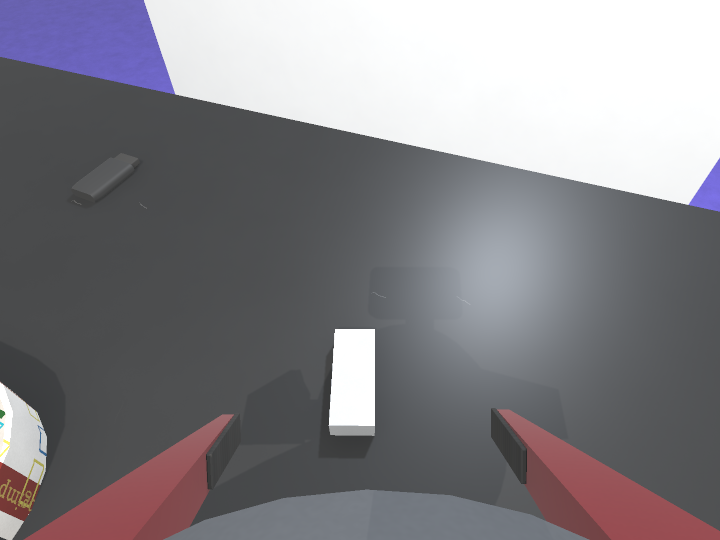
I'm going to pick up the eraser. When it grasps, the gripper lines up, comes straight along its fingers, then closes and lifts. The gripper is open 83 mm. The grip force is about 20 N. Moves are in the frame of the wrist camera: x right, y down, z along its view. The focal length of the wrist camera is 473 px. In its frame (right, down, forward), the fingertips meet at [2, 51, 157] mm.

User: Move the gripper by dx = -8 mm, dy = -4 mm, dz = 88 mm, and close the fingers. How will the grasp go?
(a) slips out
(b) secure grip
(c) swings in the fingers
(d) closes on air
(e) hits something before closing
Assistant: b
